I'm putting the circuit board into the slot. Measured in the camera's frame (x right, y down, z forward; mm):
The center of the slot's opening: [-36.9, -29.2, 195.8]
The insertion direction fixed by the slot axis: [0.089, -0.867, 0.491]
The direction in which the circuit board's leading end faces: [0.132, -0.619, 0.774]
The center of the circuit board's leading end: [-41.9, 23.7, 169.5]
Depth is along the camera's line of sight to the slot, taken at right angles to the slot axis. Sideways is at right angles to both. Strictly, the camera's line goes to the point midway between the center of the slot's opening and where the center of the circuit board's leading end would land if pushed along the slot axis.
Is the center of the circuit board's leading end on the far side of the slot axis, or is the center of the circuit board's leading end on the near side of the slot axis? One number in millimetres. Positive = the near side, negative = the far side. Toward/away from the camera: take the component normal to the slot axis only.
-3
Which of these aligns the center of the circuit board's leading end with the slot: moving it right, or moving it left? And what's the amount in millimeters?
1 mm left
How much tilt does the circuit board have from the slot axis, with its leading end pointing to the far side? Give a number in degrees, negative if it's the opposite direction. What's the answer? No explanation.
20
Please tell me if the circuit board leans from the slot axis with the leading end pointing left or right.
right
